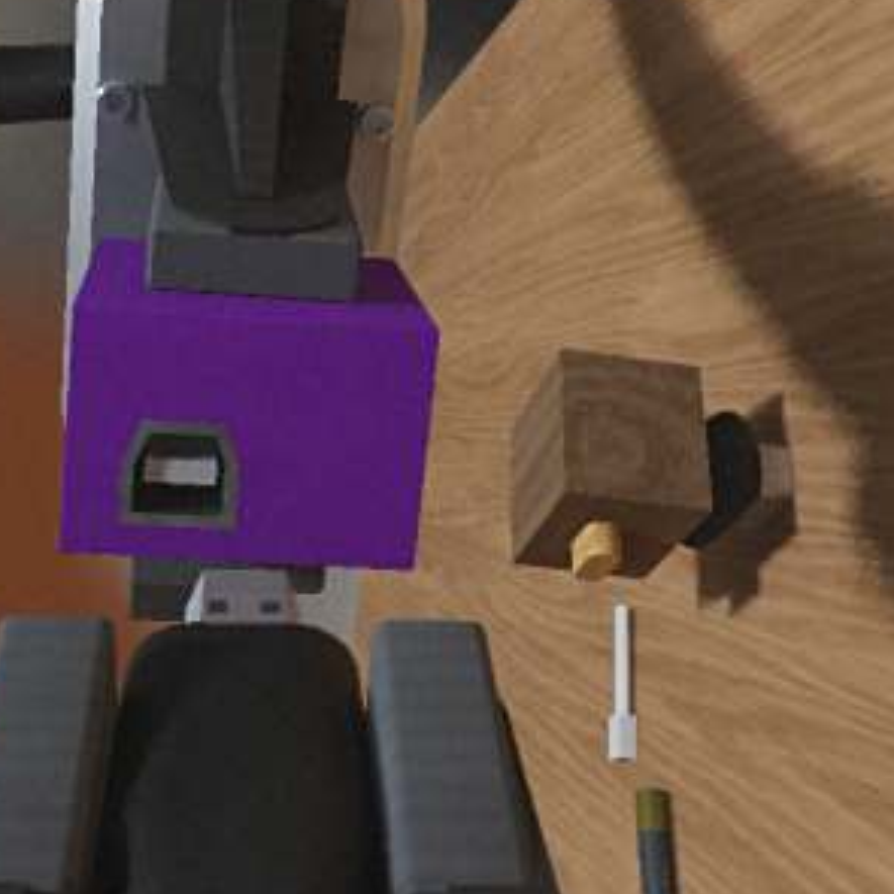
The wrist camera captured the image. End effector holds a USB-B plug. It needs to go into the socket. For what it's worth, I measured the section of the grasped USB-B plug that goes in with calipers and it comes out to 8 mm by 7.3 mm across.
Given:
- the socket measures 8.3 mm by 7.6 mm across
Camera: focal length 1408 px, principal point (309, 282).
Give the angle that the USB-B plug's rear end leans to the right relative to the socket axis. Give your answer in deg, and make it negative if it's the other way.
-2

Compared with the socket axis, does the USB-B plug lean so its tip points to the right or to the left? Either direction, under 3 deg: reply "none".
none

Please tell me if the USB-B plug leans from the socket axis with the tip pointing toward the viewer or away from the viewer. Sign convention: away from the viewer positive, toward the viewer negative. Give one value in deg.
-2

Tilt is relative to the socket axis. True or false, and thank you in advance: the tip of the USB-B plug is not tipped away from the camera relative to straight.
True

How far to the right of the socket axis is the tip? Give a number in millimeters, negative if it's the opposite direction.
5

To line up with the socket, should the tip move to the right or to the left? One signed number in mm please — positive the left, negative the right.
5

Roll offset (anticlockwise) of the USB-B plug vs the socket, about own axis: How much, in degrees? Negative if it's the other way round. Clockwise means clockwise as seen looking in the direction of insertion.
3

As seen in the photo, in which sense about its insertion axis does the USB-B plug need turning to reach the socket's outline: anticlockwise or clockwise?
clockwise
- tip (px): (243, 616)
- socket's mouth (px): (180, 474)
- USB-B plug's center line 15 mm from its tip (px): (241, 736)
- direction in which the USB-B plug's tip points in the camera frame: [-0.04, -0.25, 0.97]
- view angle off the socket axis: 20 deg
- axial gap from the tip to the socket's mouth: 27 mm
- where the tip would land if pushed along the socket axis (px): (236, 479)
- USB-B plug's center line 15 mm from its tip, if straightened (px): (249, 727)
